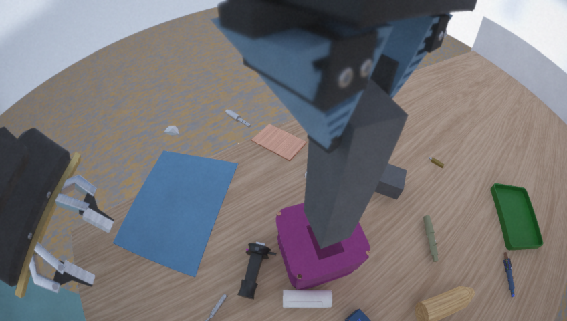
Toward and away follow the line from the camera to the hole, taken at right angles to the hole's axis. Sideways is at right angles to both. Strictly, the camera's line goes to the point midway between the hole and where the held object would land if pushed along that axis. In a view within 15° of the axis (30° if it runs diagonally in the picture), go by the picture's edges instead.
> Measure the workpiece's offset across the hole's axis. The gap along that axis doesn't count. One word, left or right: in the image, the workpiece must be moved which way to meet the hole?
right

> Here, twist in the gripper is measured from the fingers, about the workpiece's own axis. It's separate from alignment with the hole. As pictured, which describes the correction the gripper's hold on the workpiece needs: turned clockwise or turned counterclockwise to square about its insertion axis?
It needs to be turned counterclockwise.

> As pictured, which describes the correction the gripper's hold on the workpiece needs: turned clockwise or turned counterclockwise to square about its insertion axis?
It needs to be turned counterclockwise.

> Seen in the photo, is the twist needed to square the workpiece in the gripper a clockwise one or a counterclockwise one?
It's a counterclockwise twist.

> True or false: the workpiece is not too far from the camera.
True

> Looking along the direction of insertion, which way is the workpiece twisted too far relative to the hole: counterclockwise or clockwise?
counterclockwise

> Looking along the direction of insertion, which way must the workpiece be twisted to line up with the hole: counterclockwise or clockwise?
clockwise

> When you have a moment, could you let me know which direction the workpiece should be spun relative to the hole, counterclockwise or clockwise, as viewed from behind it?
Clockwise
